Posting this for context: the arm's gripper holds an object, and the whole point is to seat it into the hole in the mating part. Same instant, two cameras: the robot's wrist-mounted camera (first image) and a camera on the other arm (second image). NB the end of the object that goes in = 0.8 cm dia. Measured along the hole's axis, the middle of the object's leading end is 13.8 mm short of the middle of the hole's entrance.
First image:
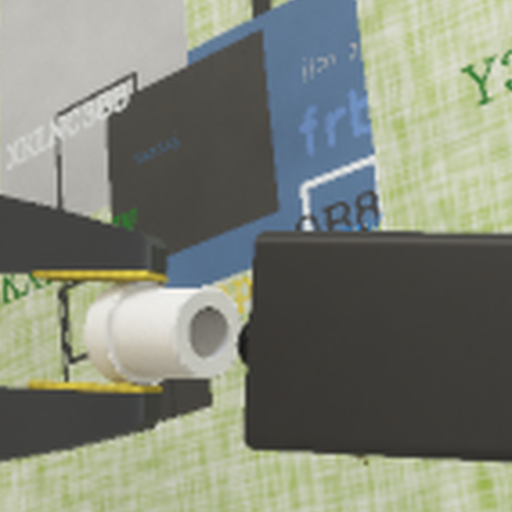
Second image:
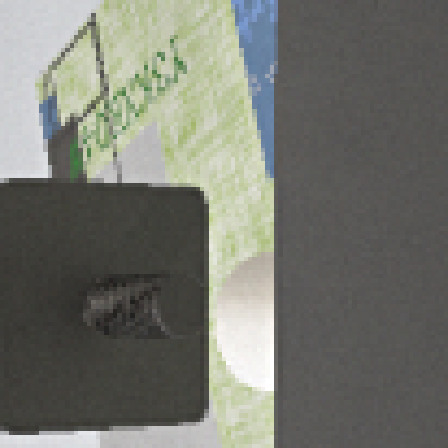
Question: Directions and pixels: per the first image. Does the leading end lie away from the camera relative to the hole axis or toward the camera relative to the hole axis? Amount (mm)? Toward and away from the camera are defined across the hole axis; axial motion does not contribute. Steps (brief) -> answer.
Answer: The first image: leading end at (254, 343), hole at (209, 333)
The second image: leading end at (183, 306), hole at (268, 321)
Let g be the gap along the axis, d the offset away from the first image's camera, and s the offset downward in the first image
s ≈ 1.7 mm
In the first image it looks 7.2 mm out along the axis: 0.63 g + 0.78 d = 7.2
In the second image it looks 9.9 mm out along the axis: 0.61 g - 0.79 d - 0.04 s = 9.9
Solving: g = 13.8 mm, d = -1.9 mm
Final answer: toward, 1.9 mm
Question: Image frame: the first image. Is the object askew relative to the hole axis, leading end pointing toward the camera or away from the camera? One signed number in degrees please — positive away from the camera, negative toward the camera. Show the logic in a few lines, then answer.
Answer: If it were straight, the object would be seen about 41° from end-on
It's seen about 41° from end-on
Its tail end leans 41 - 41 = 0°
Final answer: 0
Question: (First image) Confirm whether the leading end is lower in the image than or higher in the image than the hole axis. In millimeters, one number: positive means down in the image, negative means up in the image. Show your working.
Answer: Leading end at (254, 343), hole at (209, 333)
Gap along the axis ≈ 13.8 mm
Pushed straight in, it lands at (200, 343)
Its miss has a component of 10.3 px down in the image
Scale that way ≈ 6.08 px/mm
Offset = 10.3 / 6.08 = 1.7 mm
Final answer: 1.7
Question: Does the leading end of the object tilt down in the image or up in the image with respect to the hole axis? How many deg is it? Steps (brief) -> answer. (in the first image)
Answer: Leading end at (254, 343)
30 mm back along its center line: (392, 347)
If it were straight, that would be at (393, 345)
The difference has a component of 2.5 px down in the image
At about 7.09 px/mm, that's 2.5 / 7.09 = 0.4 mm
Its tail end leans asin(0.4 / 30) = 1° that way, so its leading end points up in the image
Final answer: up, 1 deg
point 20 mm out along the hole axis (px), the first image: (290, 333)
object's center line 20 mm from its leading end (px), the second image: (93, 305)
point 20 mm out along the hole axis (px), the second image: (166, 321)
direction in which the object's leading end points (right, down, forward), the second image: [0.66, 0.01, -0.75]
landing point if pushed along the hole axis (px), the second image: (255, 305)
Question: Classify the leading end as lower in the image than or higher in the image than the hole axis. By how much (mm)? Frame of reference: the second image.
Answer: higher, 1.8 mm
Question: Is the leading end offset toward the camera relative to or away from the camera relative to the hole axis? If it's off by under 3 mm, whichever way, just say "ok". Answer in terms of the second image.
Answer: ok
